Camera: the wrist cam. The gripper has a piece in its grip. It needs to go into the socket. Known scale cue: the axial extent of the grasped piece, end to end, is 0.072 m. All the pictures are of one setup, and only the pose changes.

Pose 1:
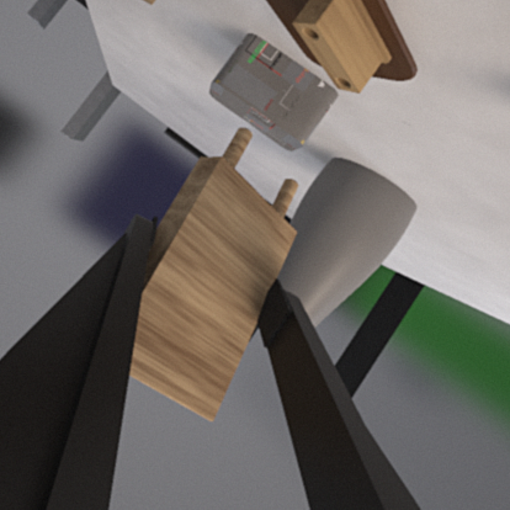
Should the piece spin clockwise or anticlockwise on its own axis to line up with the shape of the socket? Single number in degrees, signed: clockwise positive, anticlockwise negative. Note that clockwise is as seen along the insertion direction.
9
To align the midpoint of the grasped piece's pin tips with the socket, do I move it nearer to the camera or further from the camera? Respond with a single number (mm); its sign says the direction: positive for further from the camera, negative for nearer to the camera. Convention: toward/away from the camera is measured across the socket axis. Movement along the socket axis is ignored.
5.4
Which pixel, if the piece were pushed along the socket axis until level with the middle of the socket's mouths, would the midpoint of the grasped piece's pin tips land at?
[340, 58]

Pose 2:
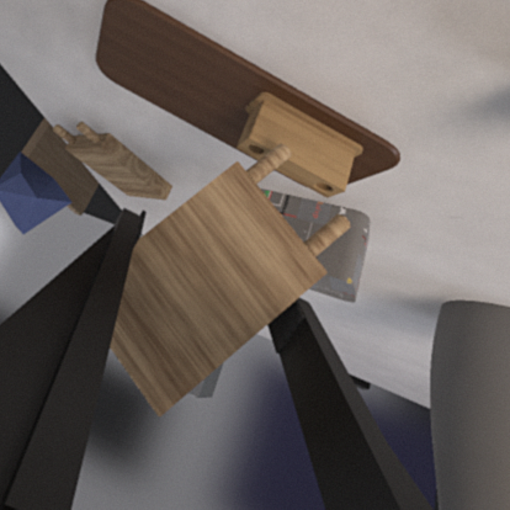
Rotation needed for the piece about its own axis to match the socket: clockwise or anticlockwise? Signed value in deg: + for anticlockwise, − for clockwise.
-6
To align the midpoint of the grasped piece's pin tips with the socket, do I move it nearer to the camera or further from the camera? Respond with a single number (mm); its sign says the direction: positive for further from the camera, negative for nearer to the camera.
9.8
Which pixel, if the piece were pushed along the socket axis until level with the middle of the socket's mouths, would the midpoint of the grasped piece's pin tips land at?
[321, 163]

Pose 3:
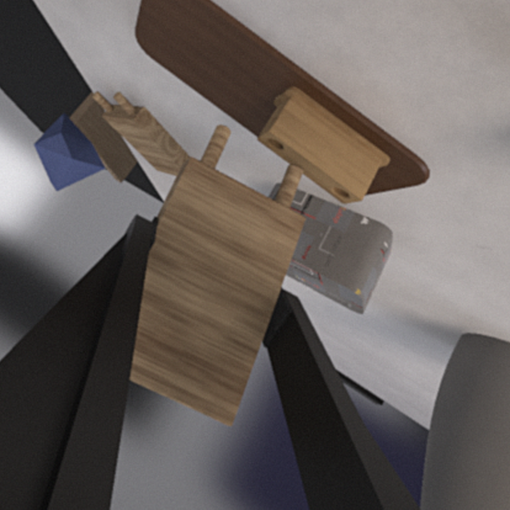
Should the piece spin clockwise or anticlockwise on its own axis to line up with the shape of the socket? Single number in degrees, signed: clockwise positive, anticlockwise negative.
-1
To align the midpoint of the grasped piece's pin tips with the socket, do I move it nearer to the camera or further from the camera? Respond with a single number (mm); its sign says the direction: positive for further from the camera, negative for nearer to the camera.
5.2
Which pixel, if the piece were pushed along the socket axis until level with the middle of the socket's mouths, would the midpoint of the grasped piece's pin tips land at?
[267, 137]

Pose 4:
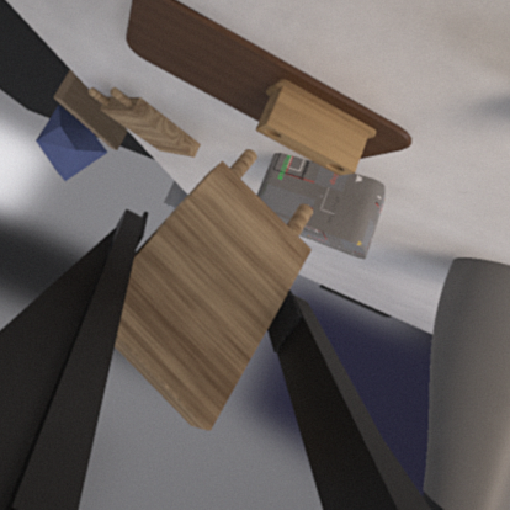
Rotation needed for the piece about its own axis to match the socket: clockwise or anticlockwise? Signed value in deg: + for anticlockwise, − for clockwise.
0
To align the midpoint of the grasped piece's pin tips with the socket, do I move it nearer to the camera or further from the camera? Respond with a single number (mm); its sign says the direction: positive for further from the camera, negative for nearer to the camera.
3.6
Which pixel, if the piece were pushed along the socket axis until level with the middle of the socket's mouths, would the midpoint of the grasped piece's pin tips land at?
[294, 143]

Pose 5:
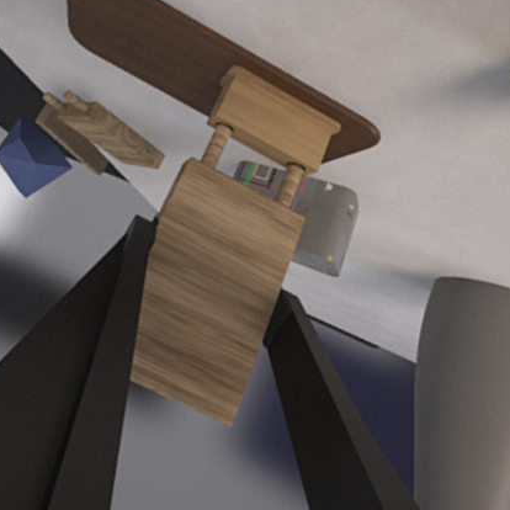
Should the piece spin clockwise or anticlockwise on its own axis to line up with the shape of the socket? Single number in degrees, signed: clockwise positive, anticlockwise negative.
0
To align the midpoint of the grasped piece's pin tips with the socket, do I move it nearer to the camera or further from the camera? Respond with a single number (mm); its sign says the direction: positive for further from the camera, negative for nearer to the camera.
0.0
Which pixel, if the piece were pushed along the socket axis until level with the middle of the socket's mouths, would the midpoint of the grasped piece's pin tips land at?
[260, 147]

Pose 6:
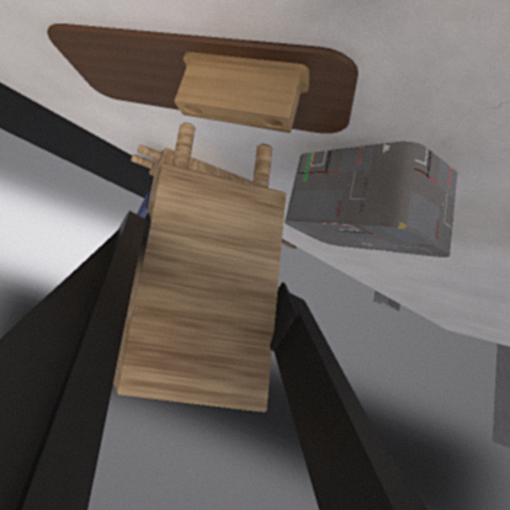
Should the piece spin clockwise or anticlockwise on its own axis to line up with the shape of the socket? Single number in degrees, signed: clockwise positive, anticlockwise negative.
-33
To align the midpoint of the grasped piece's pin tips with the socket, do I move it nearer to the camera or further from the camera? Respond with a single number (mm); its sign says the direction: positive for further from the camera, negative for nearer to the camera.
-2.5
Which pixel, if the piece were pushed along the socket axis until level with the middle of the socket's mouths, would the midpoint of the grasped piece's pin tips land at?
[231, 120]
